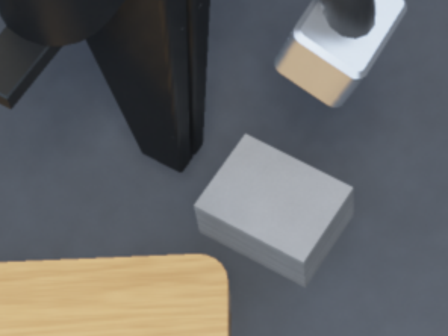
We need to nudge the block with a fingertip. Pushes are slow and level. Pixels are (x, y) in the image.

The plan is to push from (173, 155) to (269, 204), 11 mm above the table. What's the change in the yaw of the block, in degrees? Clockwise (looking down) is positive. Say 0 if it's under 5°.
0
